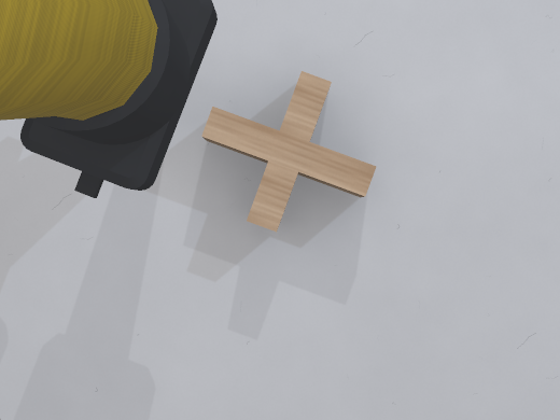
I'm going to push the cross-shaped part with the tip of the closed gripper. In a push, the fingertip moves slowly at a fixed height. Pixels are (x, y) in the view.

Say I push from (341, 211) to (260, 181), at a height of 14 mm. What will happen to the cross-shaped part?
It slides, and turns clockwise by about 20° (seen from above).
